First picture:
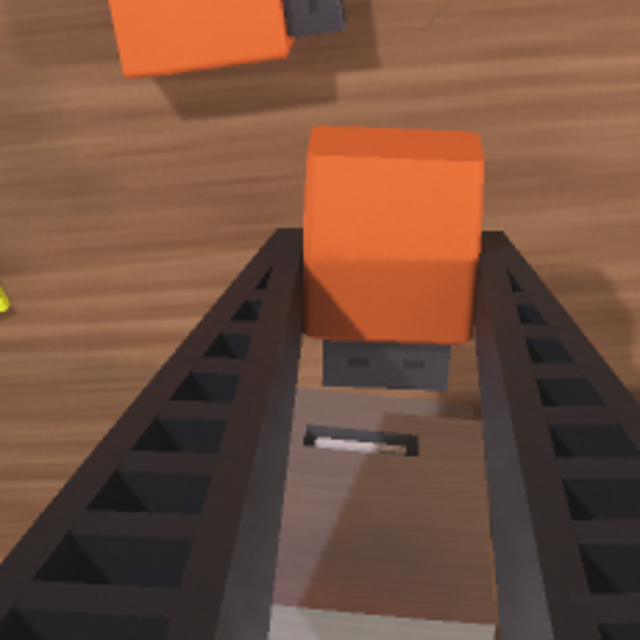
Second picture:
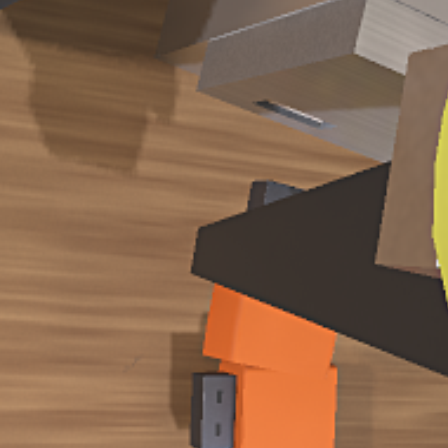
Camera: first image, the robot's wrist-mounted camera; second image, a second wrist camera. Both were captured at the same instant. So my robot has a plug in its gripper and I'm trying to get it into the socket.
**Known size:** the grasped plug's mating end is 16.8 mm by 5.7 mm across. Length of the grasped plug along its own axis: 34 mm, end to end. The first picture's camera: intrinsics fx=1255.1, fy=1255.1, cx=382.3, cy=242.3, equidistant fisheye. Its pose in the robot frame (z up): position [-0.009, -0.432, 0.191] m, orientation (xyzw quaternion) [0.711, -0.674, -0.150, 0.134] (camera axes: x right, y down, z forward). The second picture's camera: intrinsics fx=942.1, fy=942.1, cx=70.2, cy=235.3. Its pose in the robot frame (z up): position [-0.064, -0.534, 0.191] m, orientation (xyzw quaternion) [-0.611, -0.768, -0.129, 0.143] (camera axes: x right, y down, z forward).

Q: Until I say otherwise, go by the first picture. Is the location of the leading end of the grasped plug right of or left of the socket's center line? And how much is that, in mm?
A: Right, 2.4 mm

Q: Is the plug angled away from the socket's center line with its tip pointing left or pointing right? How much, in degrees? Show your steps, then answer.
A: Tip at (385, 379)
30 mm back along its center line: (394, 171)
If it were straight, that would be at (407, 171)
The difference has a component of 13.2 px left
At about 7.96 px/mm, that's 13.2 / 7.96 = 1.7 mm
Its tail end leans asin(1.7 / 30) = 3° that way, so its tip points right
So: Right, 3 degrees

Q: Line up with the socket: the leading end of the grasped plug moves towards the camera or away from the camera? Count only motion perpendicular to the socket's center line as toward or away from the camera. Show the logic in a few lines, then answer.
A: The first picture: tip at (385, 379), socket at (361, 440)
The second picture: tip at (297, 190), socket at (295, 115)
Let g be the gap along the axis, d the offset away from the first picture's camera, and s the offset to the right in the first picture
s ≈ 2.4 mm
In the first picture it looks 8.6 mm out along the axis: 0.85 g + 0.53 d = 8.6
In the second picture it looks 3.8 mm across the axis (right is positive): -0.56 d - 0.83 s = 3.8
Solving: g = 16.6 mm, d = -10.3 mm
So: Away

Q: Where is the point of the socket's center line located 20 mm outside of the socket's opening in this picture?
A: (374, 321)

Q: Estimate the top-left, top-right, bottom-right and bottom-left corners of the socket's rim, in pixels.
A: (306, 424), (419, 435), (419, 457), (302, 445)

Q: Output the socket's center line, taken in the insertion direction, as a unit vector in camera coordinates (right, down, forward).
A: [-0.09, 0.91, 0.39]

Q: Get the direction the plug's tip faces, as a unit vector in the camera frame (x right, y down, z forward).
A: [-0.04, 0.91, 0.40]

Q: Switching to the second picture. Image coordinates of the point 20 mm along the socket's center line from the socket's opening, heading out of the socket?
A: (271, 210)

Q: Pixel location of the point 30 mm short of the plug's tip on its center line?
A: (267, 347)

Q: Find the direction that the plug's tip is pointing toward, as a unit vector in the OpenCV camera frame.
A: [0.20, -0.98, 0.07]

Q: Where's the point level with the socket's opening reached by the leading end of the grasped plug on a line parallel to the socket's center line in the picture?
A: (318, 106)

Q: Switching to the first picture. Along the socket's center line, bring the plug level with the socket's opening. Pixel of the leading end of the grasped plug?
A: (373, 480)

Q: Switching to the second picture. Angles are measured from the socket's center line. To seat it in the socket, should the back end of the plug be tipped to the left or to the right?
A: left

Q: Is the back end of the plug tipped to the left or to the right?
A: right
